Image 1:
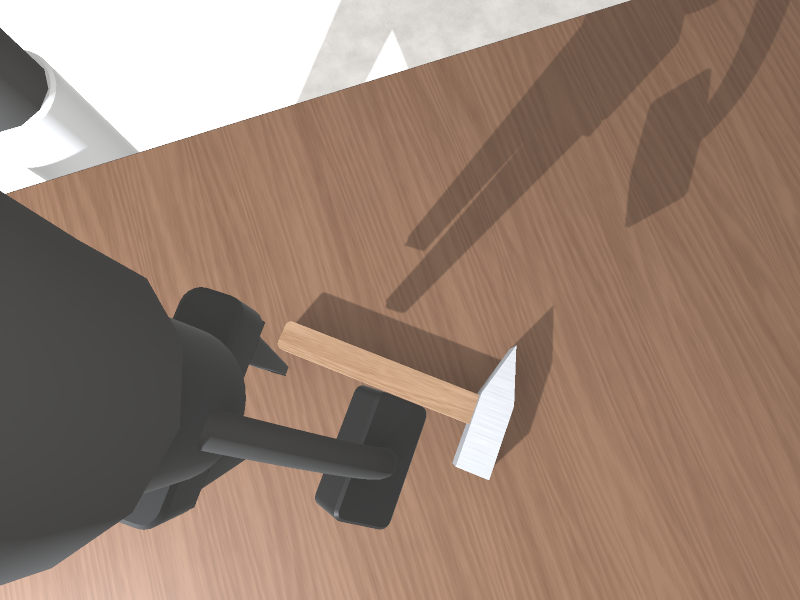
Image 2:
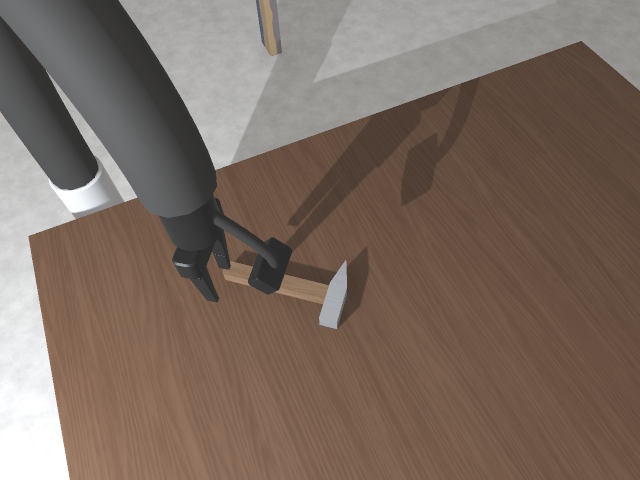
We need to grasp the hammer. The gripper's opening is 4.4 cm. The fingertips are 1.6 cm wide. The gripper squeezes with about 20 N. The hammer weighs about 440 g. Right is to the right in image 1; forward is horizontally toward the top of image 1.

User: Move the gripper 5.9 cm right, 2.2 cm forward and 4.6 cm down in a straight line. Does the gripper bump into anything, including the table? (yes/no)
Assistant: no
